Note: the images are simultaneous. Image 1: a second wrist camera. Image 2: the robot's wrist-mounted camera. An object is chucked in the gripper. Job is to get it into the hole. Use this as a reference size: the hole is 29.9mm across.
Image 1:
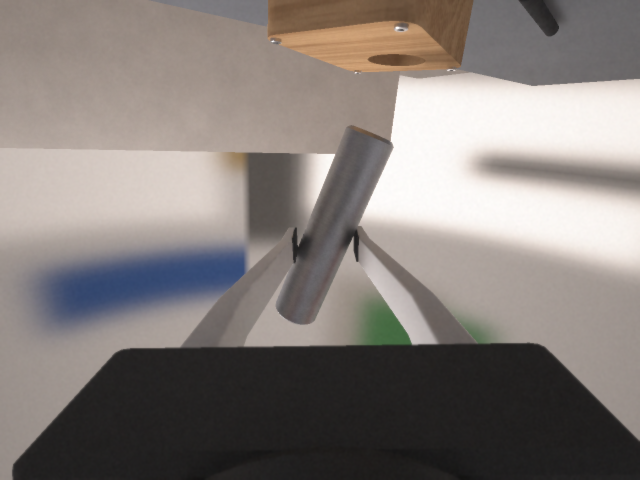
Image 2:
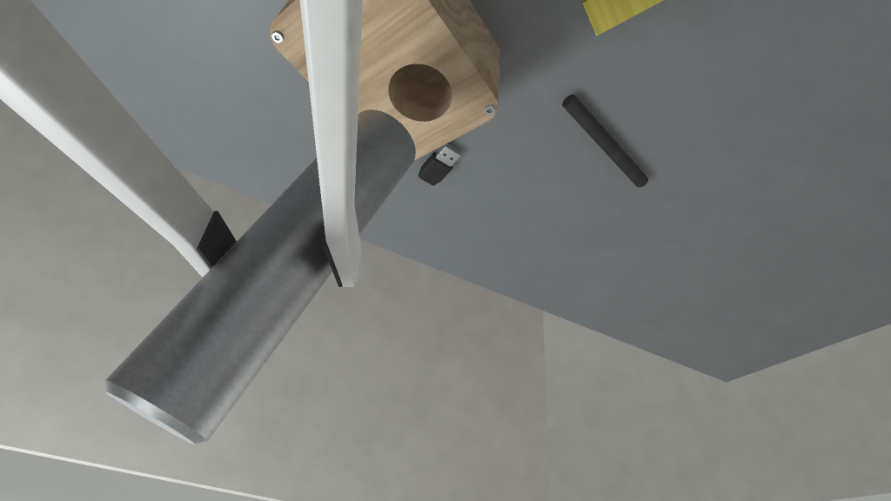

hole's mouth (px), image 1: (396, 60)
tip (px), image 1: (371, 133)
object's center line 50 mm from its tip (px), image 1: (337, 214)
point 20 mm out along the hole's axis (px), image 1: (390, 101)
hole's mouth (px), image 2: (420, 94)
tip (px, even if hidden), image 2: (385, 138)
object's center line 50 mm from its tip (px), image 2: (317, 221)
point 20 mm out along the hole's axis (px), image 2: (413, 119)
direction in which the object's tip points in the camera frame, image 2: [0.40, -0.71, 0.57]
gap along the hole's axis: 37.1 mm
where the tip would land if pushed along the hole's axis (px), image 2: (400, 89)
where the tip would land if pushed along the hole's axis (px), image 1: (380, 58)
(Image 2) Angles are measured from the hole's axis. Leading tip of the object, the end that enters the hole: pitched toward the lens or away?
Toward the lens
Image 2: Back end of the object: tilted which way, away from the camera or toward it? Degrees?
Away from the camera, 5.6°
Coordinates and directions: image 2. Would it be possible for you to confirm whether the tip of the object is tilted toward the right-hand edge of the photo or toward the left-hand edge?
It is tilted toward the right-hand edge.
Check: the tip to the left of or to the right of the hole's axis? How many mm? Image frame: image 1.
left, 8.4 mm
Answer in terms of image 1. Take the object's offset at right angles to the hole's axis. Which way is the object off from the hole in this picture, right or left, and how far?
Left, 8.4 mm
